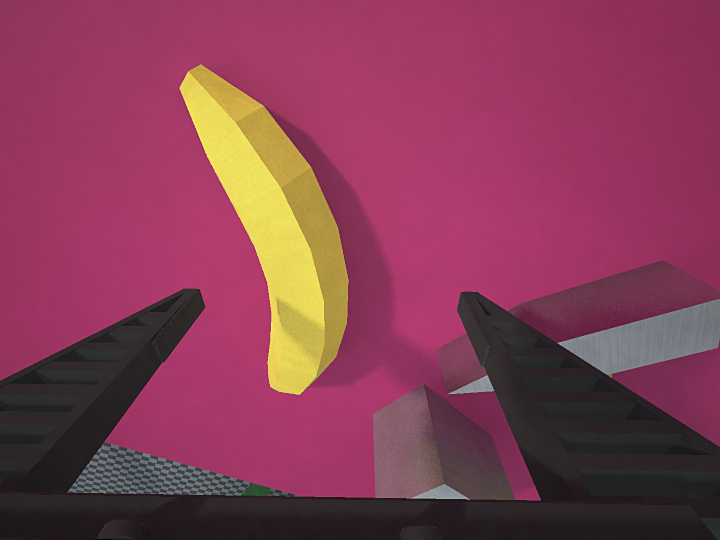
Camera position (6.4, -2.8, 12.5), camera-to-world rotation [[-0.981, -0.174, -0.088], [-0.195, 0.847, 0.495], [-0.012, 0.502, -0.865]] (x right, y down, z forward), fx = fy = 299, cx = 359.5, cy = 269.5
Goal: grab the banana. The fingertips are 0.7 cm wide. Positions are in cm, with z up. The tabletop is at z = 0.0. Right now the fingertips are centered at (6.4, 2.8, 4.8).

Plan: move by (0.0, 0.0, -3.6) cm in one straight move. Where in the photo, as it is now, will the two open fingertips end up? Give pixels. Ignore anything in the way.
(242, 248) and (435, 250)

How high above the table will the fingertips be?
1.2 cm

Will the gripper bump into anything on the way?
No
